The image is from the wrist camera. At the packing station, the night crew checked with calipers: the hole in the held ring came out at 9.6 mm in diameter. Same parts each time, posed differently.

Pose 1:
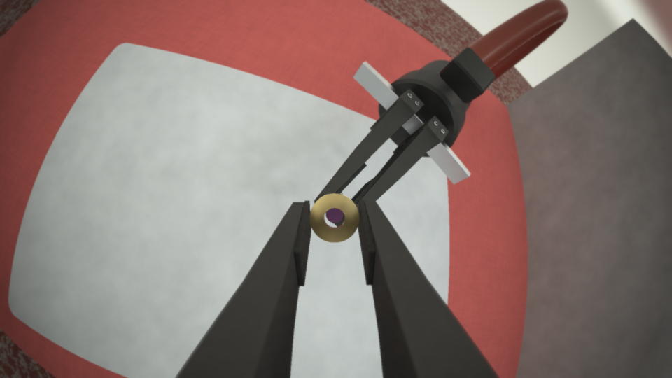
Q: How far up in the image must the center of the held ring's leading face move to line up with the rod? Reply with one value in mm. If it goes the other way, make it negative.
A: 0.0

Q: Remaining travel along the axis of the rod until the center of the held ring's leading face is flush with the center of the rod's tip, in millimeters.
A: Hard to tell when looking along the axis: roughly 5 to 19 mm. A side view would settle it.

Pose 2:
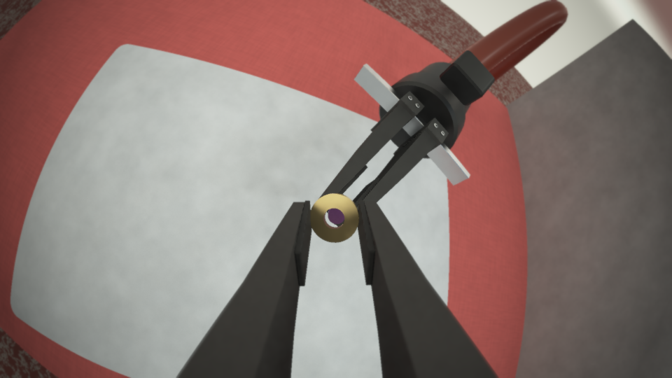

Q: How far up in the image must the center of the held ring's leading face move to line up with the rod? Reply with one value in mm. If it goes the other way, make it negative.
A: -1.1

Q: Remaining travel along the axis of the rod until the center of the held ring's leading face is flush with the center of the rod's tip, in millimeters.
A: Hard to tell when looking along the axis: roughly 7 to 21 mm. A side view would settle it.

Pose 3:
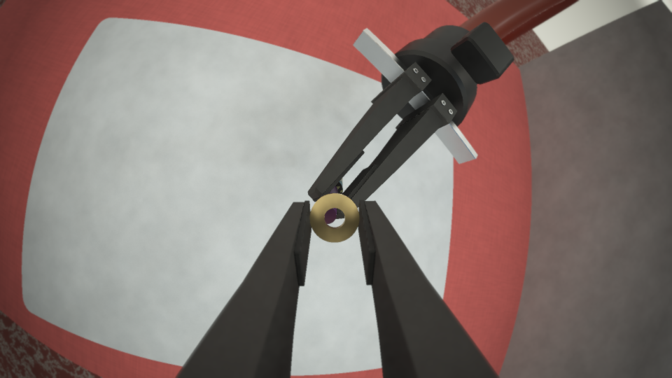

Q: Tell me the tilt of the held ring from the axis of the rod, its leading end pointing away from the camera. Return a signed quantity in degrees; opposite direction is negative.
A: 12

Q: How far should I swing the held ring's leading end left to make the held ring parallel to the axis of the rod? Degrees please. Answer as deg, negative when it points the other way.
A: 0

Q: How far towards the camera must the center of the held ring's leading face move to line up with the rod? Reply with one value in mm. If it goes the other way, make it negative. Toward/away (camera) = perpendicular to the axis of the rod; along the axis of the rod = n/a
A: -0.6

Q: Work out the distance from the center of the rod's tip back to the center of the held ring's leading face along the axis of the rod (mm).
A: 2.9
